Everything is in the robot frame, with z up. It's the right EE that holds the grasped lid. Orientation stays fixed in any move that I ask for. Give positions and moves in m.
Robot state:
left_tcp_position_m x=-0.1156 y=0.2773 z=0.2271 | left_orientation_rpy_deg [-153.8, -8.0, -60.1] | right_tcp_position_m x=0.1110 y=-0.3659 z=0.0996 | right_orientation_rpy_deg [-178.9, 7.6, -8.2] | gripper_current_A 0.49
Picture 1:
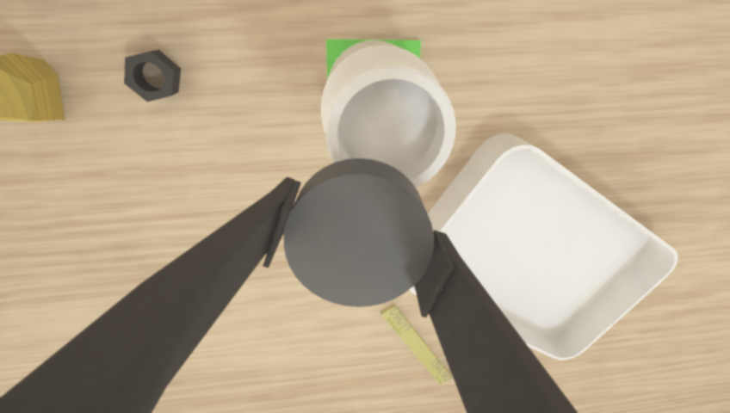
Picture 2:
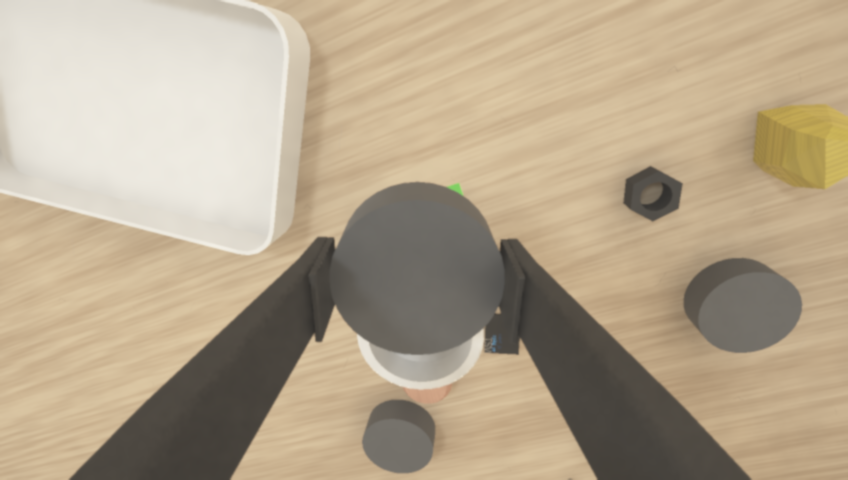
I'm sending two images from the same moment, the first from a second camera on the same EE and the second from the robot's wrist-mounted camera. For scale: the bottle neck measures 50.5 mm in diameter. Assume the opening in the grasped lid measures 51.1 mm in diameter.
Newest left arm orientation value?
[-153.8, -8.0, -60.1]
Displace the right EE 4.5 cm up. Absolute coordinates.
x=0.1110 y=-0.3659 z=0.1446
